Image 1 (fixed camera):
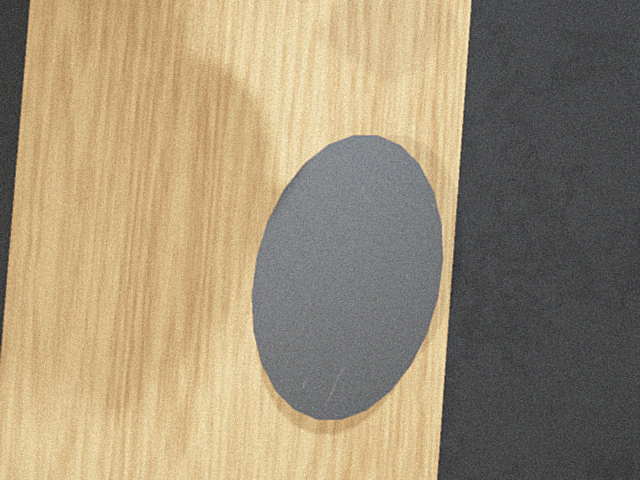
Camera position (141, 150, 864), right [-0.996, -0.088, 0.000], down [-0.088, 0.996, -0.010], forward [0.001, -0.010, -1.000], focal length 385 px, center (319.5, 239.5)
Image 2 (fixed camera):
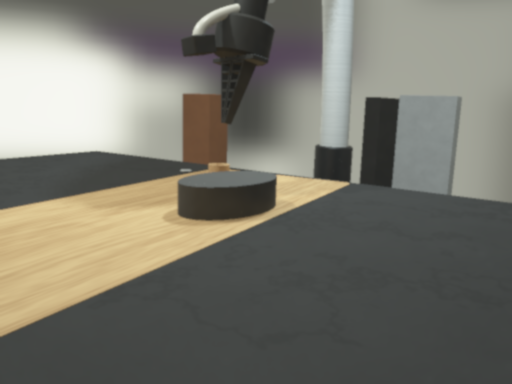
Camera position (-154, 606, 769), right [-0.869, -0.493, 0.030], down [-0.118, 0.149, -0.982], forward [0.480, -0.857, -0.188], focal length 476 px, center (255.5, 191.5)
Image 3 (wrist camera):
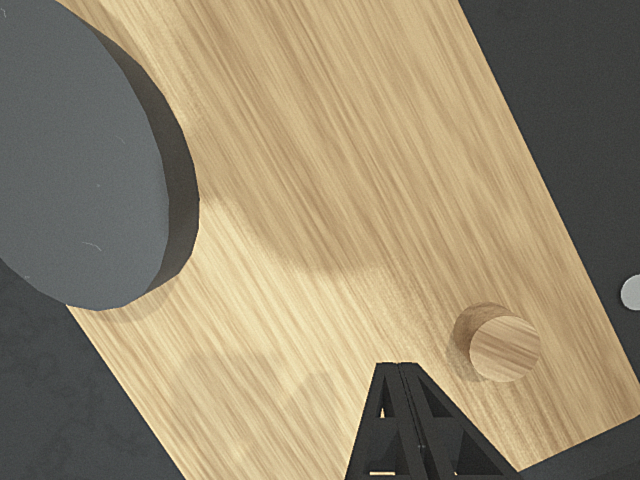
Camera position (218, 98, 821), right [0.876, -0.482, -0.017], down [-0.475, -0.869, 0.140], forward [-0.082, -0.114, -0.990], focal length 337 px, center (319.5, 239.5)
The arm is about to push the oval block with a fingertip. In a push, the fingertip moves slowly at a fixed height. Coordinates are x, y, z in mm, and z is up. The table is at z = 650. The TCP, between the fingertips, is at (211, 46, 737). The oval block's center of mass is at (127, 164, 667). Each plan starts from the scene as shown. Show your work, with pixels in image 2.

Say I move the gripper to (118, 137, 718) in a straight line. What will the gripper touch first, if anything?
Path of the gripper's tip: (226, 123) to (250, 146)
Height above the table: 87 mm to 68 mm
Nothing is in the way.
Answer: Nothing

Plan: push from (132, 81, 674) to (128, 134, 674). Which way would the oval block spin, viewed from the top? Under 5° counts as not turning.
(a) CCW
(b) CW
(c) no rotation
Center of mass: (229, 193)
Path: (261, 177) to (243, 183)
Looking along the push, its line passes 2 mm left of the center of mass.
That leaves almost no lever to turn it.
Answer: c
